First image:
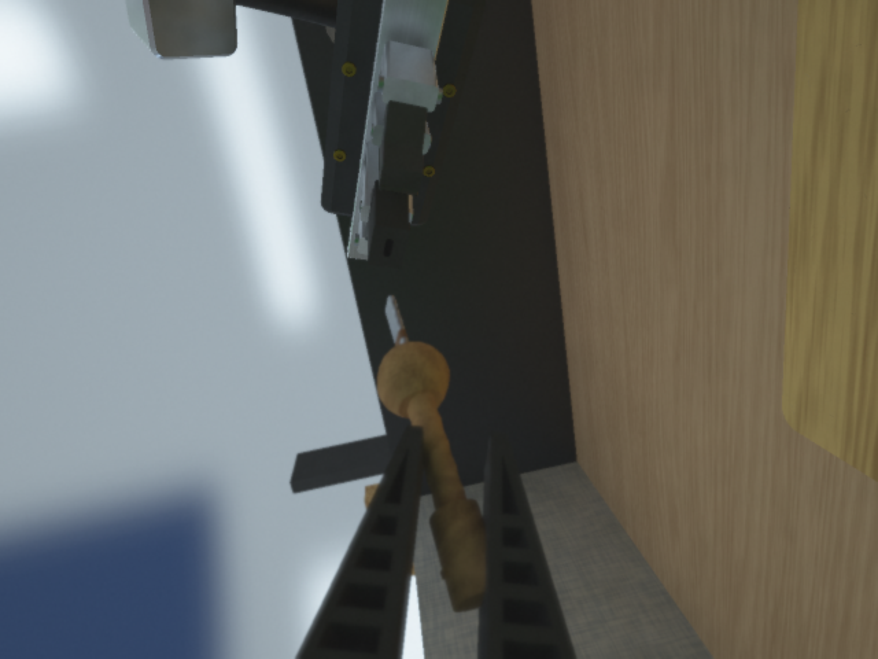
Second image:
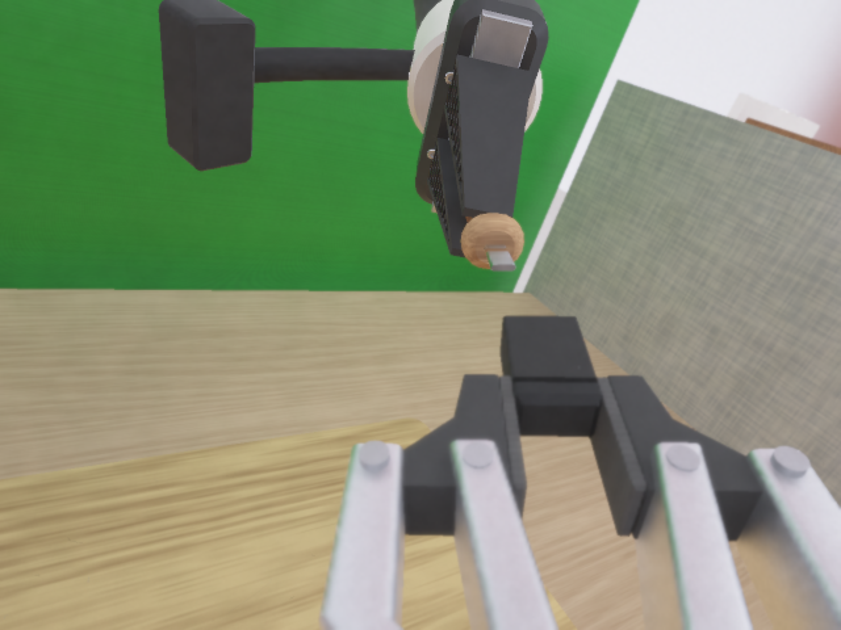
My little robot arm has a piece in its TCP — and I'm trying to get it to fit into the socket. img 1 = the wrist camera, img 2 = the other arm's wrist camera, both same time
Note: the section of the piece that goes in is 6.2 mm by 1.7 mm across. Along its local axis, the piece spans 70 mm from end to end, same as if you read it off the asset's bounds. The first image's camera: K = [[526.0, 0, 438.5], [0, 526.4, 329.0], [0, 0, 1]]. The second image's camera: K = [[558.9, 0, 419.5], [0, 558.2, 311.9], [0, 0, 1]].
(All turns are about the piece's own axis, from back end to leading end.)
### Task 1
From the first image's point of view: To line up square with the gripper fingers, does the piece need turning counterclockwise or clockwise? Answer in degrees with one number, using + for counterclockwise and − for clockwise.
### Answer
13
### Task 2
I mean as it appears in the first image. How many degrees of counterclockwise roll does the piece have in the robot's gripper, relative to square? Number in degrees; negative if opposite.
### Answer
-13
